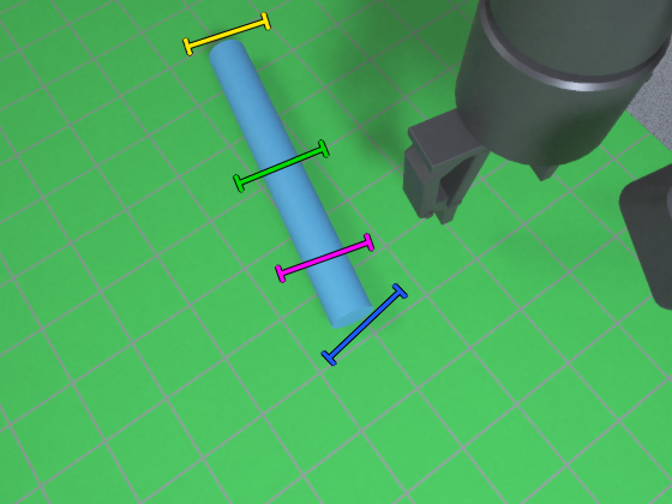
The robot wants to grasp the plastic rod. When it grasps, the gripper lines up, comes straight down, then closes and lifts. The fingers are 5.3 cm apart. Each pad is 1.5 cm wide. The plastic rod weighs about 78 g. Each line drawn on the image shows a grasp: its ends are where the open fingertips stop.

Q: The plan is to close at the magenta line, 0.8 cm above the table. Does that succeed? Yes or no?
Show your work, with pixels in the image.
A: Open fingertips: [280, 273] and [369, 242]
Way in: clear.
The fingers overlap it by 1.7 cm from their tips.
Width at the pads: 2.4 cm
Once gripped, the pads press on it head-on.
Weight: about 78 g
Center of mass: [283, 173], 5.7 cm horizontally from the middle of where it's gripped
The pads can hold that.
Answer: Yes
